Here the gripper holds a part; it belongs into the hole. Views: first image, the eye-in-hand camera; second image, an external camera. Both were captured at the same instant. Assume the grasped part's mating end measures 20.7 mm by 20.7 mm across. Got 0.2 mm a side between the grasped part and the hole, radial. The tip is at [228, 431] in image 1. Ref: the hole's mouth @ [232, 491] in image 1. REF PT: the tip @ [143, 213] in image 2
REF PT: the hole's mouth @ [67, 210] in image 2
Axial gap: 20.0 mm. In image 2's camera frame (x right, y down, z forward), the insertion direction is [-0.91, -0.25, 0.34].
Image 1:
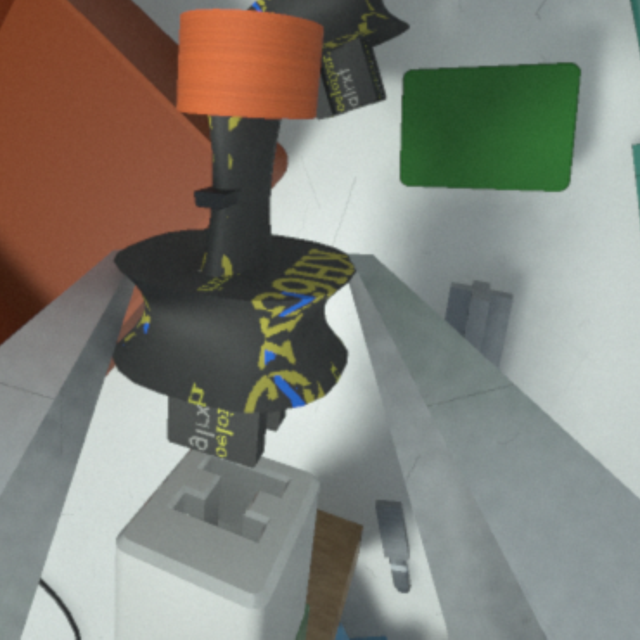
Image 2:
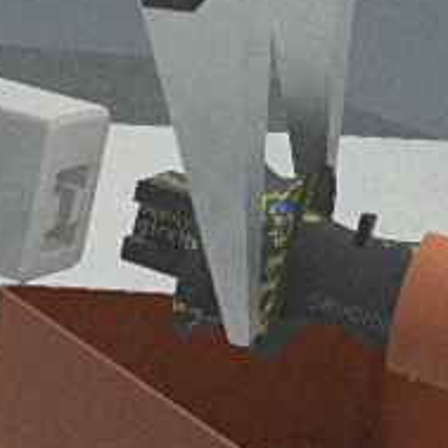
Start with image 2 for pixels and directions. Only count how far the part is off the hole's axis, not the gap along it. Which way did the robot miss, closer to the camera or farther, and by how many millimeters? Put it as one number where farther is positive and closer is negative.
-1.1 mm

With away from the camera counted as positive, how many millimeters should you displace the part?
1.1 mm

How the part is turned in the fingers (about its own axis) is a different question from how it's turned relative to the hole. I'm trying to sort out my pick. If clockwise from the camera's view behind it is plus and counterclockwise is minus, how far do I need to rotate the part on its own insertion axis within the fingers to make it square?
-22°

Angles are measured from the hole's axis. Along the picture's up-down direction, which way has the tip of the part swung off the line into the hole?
Upward

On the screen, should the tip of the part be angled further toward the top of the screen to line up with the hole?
No

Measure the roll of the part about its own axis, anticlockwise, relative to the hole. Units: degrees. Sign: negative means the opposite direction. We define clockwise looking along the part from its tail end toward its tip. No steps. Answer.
1

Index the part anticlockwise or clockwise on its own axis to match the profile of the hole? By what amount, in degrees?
1° clockwise

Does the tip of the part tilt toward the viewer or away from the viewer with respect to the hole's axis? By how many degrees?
2° toward
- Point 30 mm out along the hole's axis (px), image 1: [240, 382]
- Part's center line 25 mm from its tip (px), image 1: [235, 328]
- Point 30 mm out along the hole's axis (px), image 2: [175, 242]
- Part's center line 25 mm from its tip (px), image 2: [234, 243]
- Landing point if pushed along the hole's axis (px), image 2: [71, 192]
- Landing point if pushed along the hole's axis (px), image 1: [223, 504]

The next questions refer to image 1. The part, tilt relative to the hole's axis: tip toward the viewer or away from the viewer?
Toward
